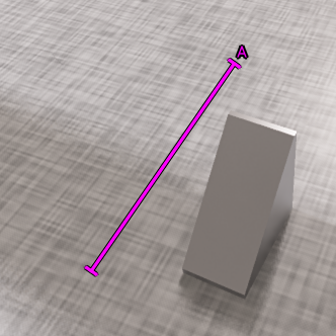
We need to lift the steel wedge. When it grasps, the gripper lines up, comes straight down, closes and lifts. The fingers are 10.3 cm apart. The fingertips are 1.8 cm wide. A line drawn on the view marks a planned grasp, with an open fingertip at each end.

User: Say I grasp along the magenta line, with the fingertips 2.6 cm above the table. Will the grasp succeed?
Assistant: No
